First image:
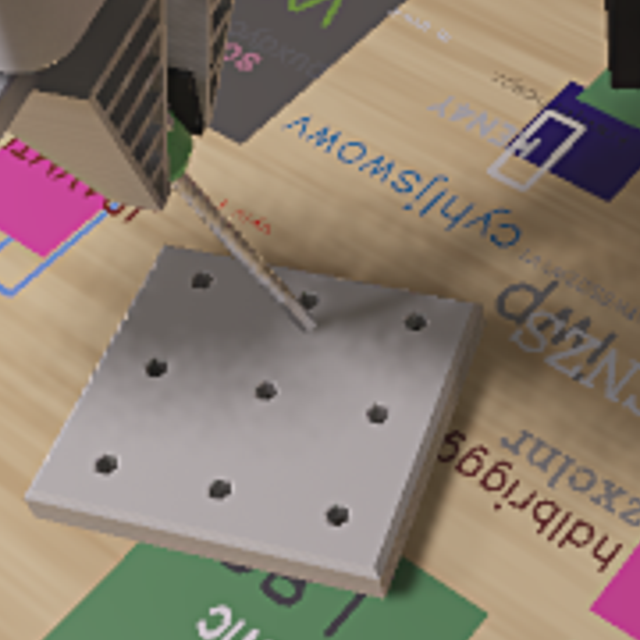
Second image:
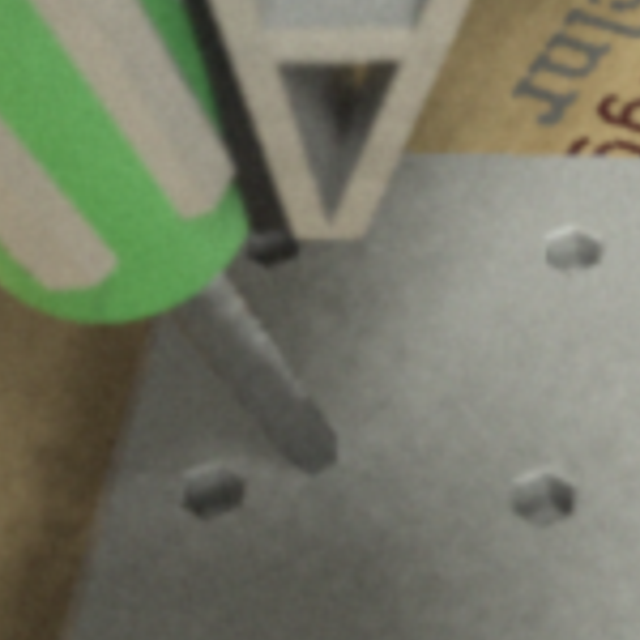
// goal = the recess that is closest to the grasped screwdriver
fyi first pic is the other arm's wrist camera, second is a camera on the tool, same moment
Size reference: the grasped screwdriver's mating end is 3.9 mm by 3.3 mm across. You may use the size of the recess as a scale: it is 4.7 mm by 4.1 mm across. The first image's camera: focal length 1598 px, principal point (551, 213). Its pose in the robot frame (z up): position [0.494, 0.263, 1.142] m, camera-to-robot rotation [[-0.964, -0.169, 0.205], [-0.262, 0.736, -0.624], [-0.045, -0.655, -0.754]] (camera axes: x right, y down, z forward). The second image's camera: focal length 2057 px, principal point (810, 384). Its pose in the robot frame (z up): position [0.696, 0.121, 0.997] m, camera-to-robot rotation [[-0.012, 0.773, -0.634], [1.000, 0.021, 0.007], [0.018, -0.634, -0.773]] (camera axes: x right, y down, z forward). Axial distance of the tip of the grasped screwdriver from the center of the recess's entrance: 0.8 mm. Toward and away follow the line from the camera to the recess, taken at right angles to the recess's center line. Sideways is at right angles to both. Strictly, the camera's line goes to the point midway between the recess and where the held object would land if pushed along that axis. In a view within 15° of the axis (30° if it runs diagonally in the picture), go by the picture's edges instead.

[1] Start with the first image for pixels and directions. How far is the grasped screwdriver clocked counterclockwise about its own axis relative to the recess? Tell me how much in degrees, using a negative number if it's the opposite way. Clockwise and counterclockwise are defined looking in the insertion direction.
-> 1

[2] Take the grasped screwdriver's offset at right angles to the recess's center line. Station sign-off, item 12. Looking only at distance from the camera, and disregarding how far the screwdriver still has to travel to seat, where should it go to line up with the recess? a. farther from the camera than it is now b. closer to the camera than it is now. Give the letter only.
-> a

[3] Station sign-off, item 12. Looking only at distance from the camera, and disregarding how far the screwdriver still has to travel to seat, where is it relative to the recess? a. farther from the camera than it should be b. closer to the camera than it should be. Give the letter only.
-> b

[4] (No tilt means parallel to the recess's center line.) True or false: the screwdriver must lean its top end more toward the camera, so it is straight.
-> True

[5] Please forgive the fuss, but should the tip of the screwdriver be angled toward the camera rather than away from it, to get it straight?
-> No

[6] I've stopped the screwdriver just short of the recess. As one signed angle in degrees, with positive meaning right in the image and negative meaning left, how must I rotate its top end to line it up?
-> 21°

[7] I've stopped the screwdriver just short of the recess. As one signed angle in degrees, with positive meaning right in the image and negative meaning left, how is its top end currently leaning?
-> -21°
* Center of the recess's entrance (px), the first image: (307, 300)
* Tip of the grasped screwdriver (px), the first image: (308, 325)
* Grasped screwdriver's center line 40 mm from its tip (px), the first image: (198, 201)
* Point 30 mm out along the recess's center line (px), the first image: (283, 206)
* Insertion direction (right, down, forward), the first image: [0.04, 0.66, 0.75]
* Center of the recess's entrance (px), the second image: (212, 489)
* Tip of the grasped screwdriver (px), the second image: (314, 451)
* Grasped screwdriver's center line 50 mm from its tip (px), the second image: (123, 198)
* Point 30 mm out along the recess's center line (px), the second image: (109, 191)
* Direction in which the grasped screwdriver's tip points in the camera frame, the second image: [-0.05, 0.28, 0.96]
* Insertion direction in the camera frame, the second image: [-0.02, 0.63, 0.77]
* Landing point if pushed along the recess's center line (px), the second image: (315, 457)
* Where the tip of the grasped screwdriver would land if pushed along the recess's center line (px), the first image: (309, 328)
